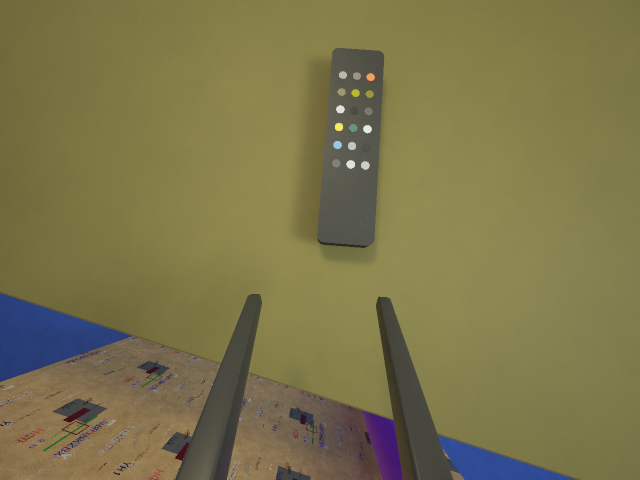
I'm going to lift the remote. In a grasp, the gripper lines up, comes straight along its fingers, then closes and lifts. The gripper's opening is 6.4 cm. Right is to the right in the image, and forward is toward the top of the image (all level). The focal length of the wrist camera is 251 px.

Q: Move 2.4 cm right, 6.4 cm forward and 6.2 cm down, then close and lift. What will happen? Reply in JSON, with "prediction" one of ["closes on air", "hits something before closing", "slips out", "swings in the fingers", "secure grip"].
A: {"prediction": "secure grip"}

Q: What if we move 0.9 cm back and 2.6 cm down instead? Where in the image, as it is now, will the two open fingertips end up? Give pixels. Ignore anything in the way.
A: (269, 308) and (368, 311)

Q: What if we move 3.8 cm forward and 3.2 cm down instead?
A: (273, 237) and (365, 239)

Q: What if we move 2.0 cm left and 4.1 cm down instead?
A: (246, 292) and (335, 294)

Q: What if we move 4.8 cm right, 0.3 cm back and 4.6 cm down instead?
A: (341, 295) and (429, 297)
